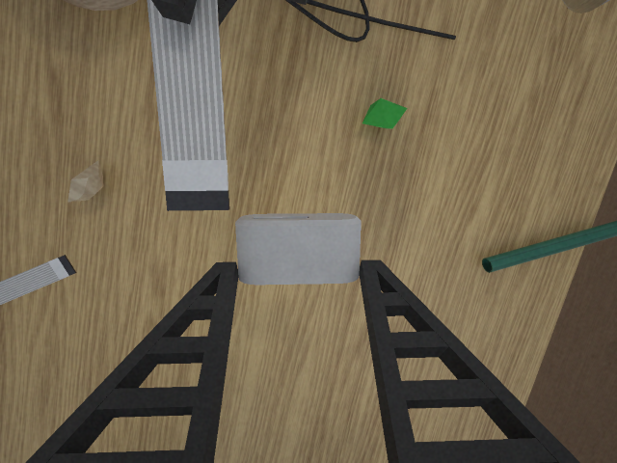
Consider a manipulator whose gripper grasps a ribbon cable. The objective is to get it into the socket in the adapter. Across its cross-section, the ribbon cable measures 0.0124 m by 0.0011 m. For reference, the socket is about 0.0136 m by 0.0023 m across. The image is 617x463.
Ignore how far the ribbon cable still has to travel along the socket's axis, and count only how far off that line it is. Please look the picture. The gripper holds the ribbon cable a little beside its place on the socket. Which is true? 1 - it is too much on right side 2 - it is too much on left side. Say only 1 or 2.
2
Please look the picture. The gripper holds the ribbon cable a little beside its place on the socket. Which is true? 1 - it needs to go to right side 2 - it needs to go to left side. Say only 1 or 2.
1
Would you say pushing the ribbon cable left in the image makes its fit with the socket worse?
Yes
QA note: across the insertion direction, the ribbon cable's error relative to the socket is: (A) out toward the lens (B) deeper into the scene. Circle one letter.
A
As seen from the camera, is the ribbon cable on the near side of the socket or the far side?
near
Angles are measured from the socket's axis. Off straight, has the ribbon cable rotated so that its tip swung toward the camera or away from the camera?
Toward the camera
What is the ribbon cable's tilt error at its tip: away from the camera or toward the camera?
The tip is off by 2° toward the camera.
